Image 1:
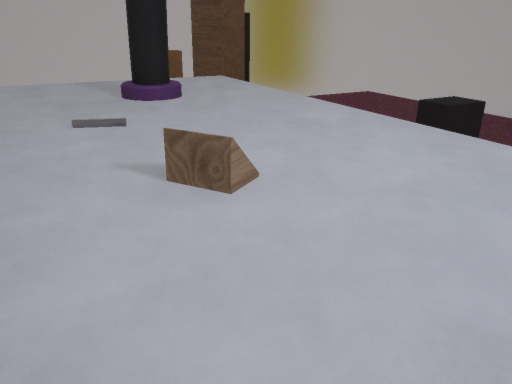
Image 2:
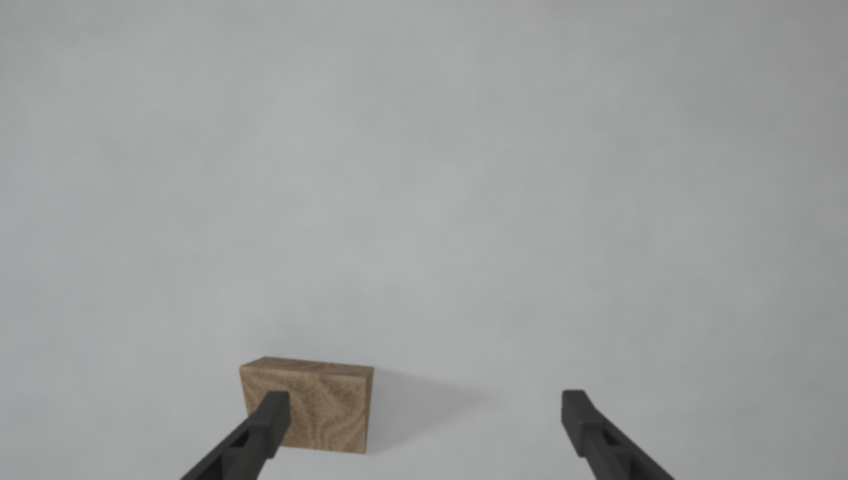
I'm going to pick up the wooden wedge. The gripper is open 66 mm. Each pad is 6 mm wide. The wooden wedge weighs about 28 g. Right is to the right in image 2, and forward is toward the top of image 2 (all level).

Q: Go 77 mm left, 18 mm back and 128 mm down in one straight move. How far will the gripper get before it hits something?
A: About 119 mm
